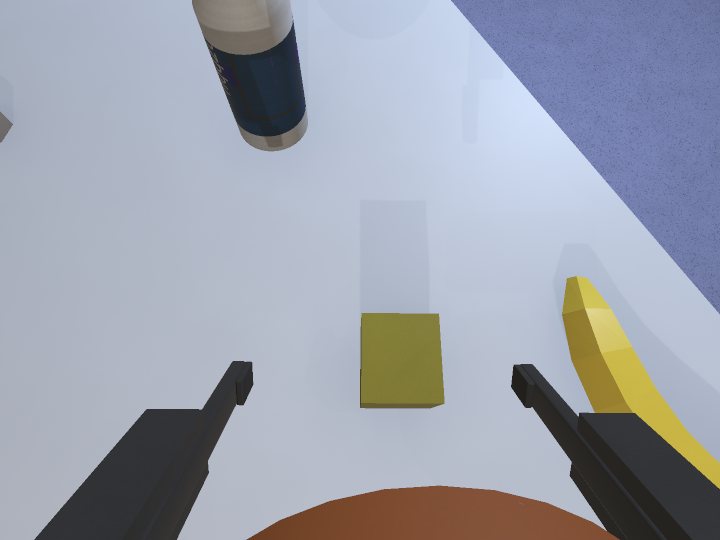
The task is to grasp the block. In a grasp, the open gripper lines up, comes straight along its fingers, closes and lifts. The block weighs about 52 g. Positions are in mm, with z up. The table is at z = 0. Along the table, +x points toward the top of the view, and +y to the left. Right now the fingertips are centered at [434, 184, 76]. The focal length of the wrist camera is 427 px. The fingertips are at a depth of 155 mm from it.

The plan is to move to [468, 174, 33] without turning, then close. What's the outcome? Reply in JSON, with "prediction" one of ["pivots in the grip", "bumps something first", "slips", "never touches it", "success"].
{"prediction": "success"}

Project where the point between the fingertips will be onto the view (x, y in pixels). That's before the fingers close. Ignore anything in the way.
[396, 313]

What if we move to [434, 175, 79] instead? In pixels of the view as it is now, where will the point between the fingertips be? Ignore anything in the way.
[408, 373]

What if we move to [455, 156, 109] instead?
[480, 290]

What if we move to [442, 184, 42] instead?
[377, 365]

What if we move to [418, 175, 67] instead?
[406, 422]

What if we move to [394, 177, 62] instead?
[402, 492]

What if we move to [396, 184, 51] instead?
[380, 484]

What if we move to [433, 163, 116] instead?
[468, 360]

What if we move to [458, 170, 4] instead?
[399, 345]
